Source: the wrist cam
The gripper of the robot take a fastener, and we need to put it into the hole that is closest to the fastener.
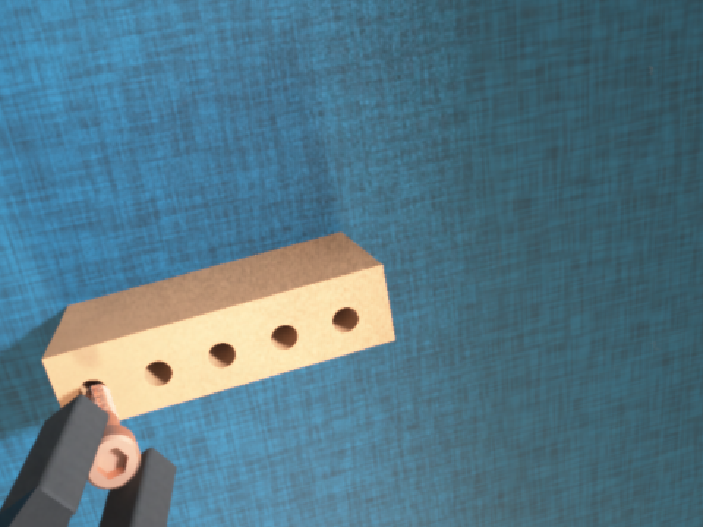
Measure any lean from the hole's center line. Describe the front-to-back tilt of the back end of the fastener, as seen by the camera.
Leaning toward the camera
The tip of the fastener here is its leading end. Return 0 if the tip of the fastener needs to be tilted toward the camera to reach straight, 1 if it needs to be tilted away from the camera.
0
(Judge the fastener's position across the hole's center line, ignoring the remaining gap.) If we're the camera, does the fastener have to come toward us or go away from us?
away from us
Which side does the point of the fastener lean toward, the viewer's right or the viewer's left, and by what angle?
The viewer's left, 8°
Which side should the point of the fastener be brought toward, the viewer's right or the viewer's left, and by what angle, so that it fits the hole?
The viewer's right, 8°
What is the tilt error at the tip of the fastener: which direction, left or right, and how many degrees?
Left, 8°
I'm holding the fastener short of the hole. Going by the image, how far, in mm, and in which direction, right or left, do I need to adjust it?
1.7 mm, left
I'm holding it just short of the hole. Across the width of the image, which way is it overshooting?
To the right.
